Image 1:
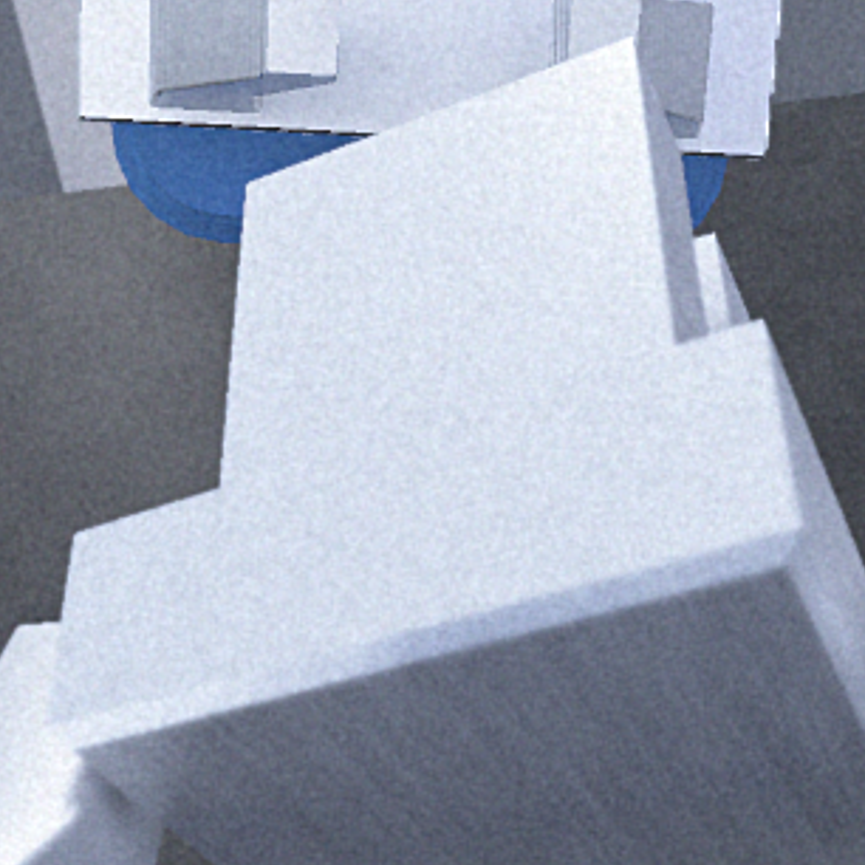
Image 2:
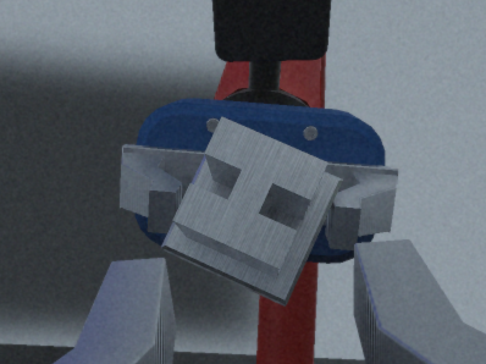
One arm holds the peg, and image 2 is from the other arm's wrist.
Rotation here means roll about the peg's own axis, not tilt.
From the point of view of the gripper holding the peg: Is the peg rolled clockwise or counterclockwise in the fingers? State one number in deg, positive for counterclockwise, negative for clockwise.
19

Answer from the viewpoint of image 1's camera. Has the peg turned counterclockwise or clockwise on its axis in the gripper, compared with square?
counterclockwise

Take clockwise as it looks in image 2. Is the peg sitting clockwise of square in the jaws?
yes

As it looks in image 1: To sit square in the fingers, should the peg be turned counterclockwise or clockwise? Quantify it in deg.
clockwise, 19°

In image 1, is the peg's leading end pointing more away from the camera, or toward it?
away

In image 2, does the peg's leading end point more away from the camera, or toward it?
toward
